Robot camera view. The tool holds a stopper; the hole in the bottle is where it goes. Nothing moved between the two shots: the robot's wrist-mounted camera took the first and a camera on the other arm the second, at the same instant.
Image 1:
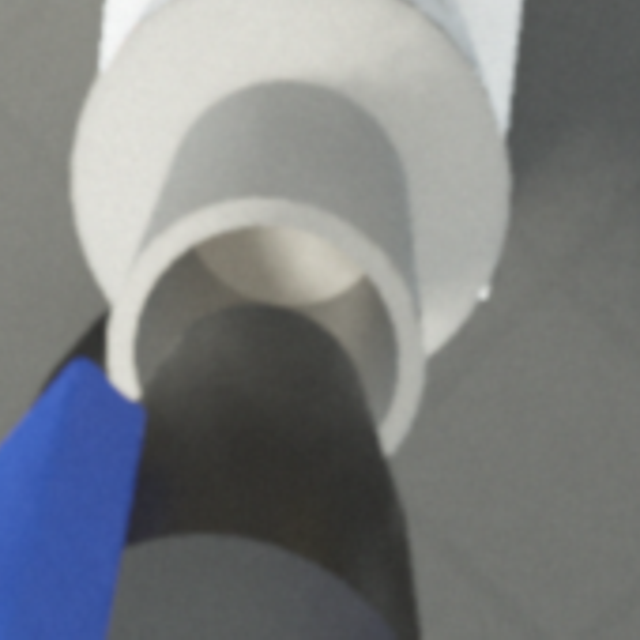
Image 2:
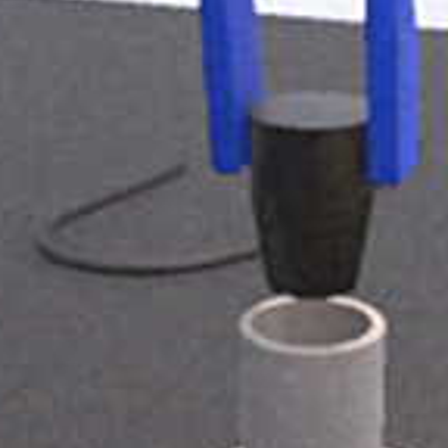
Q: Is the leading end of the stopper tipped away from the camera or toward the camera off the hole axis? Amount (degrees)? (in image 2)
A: 0°
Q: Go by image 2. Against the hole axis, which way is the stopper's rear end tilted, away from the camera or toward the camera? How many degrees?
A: 0°
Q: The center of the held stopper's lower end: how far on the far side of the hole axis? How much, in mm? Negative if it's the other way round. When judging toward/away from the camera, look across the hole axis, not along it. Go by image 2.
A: 0
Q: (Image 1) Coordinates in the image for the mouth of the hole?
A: [265, 357]
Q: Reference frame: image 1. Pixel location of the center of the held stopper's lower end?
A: [259, 408]
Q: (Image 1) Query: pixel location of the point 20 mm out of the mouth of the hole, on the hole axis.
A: [245, 501]
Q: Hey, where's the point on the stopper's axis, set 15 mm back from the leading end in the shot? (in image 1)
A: [242, 529]
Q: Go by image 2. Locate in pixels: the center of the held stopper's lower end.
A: [312, 283]
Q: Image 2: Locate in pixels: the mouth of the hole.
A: [312, 322]
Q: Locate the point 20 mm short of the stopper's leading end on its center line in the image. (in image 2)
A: [312, 181]
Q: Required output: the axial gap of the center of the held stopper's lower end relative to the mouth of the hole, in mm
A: 8 mm
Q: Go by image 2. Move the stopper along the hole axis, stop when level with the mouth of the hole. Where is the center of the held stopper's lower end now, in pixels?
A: [311, 322]
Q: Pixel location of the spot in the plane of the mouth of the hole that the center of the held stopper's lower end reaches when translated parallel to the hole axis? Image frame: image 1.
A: [266, 355]
